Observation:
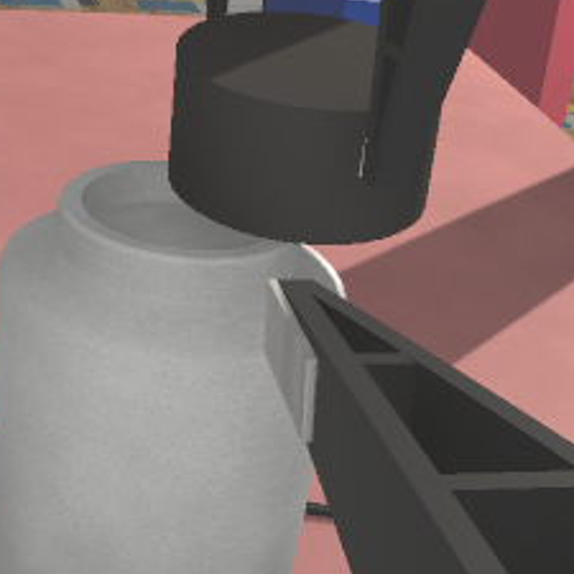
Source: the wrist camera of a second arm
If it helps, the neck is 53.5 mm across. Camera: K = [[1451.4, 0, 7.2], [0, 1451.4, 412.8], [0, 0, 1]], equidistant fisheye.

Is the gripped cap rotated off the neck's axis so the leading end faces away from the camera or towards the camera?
Away
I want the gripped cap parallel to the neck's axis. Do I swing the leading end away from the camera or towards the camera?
Towards
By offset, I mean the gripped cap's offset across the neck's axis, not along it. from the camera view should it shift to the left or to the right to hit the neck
to the left
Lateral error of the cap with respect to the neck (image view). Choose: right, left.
Right
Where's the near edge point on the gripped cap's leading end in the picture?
(293, 243)
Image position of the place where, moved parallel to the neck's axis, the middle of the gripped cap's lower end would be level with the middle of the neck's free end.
(295, 191)
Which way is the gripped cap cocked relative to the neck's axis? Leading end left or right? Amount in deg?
2 degrees right
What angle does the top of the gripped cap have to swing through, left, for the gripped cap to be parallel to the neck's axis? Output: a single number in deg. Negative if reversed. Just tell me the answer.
-2
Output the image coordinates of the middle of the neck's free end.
(181, 205)
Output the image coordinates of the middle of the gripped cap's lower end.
(297, 183)
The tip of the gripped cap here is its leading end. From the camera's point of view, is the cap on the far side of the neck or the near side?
The far side
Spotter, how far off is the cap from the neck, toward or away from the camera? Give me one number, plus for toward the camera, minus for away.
-17.5 mm
